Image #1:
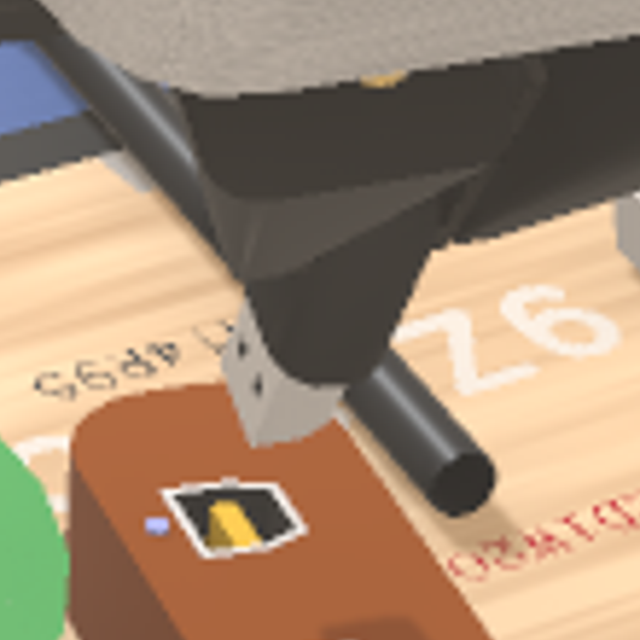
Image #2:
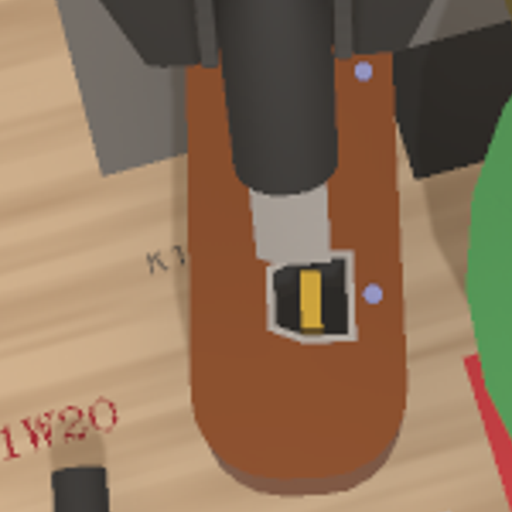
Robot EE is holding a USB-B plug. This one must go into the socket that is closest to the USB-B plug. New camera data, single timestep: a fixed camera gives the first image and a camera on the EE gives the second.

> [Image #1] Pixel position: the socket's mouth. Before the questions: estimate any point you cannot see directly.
(236, 516)
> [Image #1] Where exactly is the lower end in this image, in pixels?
(276, 399)
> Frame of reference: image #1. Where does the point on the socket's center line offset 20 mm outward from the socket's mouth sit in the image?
(250, 300)
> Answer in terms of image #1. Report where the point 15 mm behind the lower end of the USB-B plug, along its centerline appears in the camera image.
(321, 296)
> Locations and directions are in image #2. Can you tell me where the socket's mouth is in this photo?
(310, 297)
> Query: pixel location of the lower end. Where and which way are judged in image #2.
(292, 237)
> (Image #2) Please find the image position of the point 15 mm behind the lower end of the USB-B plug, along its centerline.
(283, 125)
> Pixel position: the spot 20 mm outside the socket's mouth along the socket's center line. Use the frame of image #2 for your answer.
(307, 243)
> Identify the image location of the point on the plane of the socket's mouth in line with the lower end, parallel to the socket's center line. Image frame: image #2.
(295, 271)
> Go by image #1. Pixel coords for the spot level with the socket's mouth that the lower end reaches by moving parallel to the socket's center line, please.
(267, 533)
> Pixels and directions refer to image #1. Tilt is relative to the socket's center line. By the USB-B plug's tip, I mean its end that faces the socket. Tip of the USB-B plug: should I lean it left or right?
Right.
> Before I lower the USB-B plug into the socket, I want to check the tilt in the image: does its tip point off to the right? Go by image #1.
No
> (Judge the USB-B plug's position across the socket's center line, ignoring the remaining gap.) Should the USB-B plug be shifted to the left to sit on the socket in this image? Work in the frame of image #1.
Yes
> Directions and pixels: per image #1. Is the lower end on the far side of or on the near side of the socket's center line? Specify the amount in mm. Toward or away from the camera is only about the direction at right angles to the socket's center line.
2.1 mm to the near side
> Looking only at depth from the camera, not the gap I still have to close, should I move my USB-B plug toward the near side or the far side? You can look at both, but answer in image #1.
Toward the far side.
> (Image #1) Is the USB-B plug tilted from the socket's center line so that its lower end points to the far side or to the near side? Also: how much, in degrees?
25 deg to the far side
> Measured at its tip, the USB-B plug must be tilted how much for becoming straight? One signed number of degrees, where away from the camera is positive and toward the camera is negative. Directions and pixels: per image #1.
-25°
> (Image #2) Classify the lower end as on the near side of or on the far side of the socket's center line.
Far side
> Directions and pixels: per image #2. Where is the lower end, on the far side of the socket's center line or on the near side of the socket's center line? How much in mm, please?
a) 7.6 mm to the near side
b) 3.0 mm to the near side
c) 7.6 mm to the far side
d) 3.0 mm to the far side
d
